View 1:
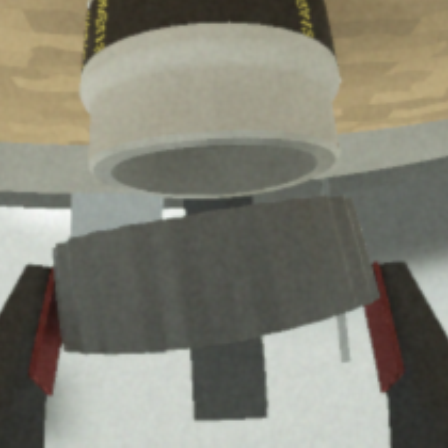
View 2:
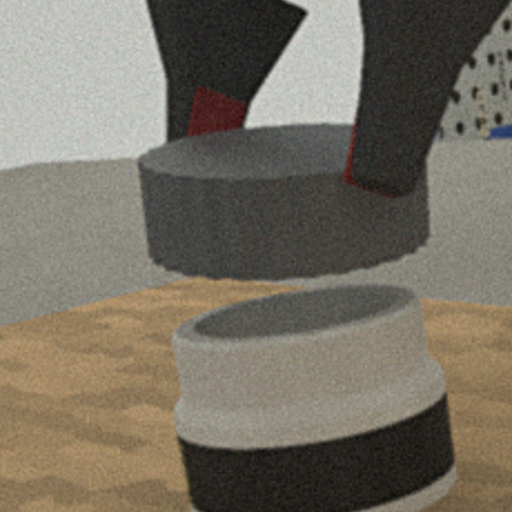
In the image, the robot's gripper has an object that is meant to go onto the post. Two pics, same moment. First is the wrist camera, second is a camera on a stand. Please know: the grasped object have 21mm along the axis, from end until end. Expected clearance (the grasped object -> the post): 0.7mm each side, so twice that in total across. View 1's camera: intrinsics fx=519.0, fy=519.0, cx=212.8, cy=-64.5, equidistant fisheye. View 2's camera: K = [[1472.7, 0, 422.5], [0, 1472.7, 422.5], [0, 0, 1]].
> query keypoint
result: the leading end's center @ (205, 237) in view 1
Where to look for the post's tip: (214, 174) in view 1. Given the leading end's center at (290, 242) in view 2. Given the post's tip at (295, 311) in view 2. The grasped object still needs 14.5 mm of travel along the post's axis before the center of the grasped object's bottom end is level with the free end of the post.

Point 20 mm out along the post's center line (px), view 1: (220, 263)
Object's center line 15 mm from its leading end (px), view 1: (218, 306)
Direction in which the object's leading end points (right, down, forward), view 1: [-0.18, -0.75, 0.64]
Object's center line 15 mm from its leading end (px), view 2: (284, 174)
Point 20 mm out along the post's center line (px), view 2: (281, 221)
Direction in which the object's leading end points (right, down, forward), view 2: [0.05, 0.93, 0.36]
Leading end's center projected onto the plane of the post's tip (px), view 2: (300, 307)
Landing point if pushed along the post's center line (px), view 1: (201, 171)
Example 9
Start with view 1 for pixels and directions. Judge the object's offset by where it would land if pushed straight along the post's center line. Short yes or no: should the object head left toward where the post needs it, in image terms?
No
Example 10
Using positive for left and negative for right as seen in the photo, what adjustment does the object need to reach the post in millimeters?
-2.7 mm
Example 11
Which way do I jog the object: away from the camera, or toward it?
away
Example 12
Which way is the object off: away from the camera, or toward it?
toward
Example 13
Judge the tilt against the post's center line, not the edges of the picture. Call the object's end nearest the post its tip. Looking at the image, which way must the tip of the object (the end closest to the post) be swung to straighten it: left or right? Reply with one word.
right
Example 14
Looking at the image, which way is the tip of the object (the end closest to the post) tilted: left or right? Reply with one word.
left
